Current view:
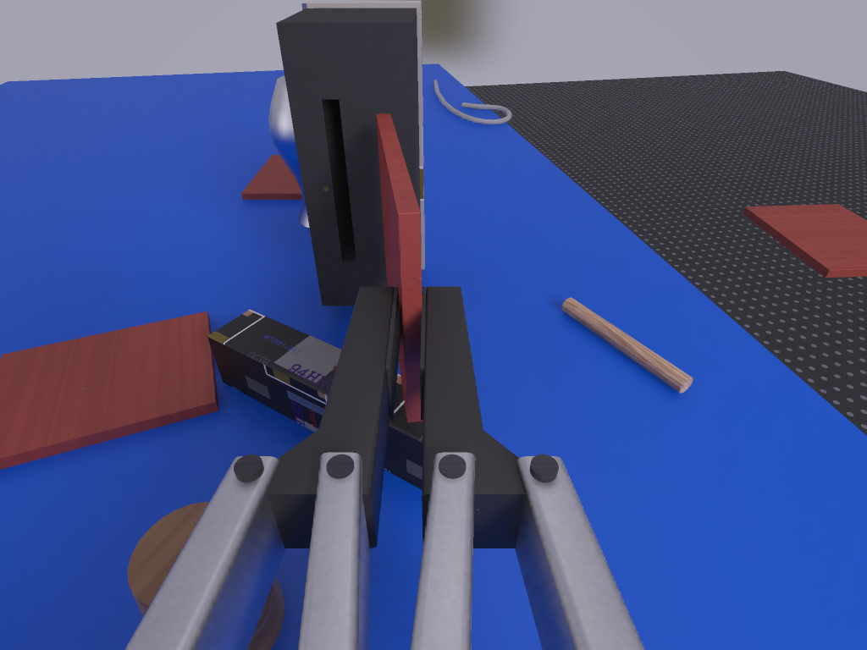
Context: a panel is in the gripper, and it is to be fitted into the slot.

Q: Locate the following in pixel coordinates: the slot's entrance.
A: x=340, y=188
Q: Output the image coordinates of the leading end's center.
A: x=388, y=203
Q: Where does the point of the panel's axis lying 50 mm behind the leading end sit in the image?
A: x=400, y=267
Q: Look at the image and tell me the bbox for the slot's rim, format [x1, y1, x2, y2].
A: [321, 99, 356, 261]
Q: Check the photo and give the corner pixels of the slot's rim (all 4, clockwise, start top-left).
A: x=321, y=99, x=339, y=99, x=356, y=261, x=342, y=261
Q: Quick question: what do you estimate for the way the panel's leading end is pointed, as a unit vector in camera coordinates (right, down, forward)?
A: [-0.15, -0.59, 0.79]
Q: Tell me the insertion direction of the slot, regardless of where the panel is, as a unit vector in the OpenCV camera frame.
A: [0.00, -0.60, 0.80]
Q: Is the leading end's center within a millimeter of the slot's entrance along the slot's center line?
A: No
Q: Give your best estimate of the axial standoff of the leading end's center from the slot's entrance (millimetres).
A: 11.2 mm
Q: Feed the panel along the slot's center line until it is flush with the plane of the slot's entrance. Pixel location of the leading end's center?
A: x=390, y=191
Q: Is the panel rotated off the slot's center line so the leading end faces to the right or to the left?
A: Left
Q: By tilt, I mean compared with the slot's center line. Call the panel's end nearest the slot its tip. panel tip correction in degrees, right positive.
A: 7.8
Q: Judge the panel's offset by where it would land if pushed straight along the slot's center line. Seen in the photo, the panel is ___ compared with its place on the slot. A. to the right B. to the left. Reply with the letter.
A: A
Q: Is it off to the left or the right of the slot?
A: right
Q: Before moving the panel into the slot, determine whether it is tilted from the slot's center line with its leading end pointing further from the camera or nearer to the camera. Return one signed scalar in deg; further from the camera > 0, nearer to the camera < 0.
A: 3.1
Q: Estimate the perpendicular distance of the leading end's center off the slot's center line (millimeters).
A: 19.8 mm
